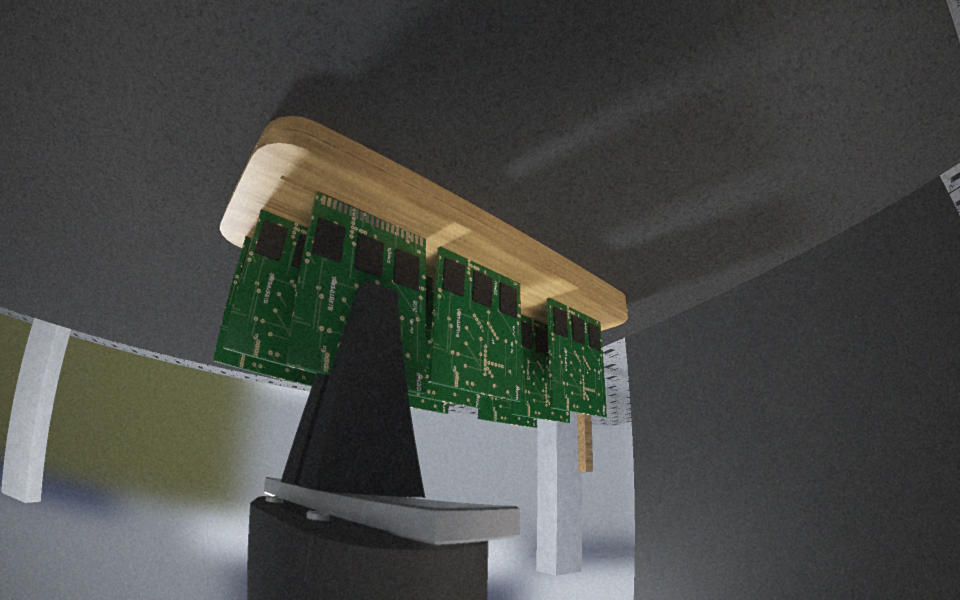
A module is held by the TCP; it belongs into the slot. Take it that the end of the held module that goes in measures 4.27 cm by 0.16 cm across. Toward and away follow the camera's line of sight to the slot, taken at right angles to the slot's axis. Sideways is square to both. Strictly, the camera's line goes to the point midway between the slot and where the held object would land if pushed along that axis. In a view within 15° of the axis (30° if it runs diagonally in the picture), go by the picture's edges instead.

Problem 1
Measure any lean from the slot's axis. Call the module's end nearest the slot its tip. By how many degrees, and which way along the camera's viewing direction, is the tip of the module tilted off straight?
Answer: 5° away from the camera
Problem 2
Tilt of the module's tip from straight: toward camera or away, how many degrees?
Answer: Away, 5°
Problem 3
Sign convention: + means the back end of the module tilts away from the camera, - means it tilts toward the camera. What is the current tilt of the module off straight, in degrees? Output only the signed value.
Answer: -5
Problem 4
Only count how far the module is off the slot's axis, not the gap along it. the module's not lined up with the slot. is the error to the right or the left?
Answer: to the right
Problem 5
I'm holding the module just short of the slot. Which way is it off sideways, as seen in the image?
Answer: Right.
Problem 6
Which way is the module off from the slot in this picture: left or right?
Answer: right
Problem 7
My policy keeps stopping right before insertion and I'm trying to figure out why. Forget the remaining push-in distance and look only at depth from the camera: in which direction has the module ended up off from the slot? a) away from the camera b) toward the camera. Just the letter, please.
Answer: a
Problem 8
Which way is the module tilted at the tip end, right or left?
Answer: Left
